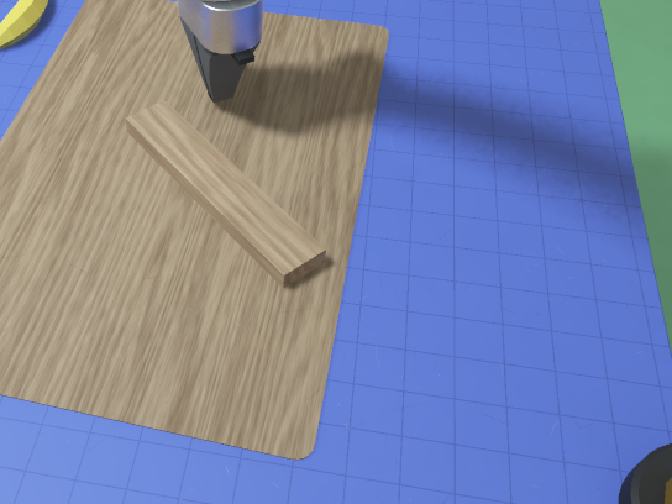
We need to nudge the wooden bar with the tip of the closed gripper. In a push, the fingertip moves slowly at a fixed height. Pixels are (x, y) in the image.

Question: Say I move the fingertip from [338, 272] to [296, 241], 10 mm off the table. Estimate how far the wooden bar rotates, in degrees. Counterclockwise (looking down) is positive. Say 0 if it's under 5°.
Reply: 0
